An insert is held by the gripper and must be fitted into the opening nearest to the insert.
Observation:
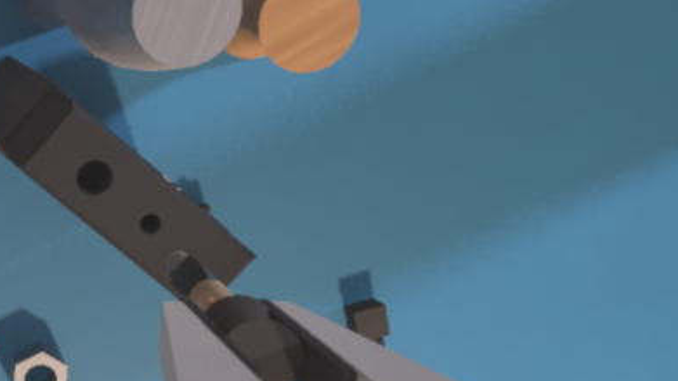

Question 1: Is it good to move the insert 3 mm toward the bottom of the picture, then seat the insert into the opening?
Not yet. That move goes the wrong way. Tilt the insert's rear end 7° to the right and 4° toward the bottom of the picture, pivoting on its tip. Move the insert 3 mm toward the top of the picture. Then guide it straight in.
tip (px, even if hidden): (176, 259)
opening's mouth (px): (150, 224)
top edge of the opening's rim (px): (151, 213)
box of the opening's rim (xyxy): [139, 214, 160, 234]
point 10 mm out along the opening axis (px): (162, 234)
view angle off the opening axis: 22°
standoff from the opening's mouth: 21 mm
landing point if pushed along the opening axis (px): (149, 234)
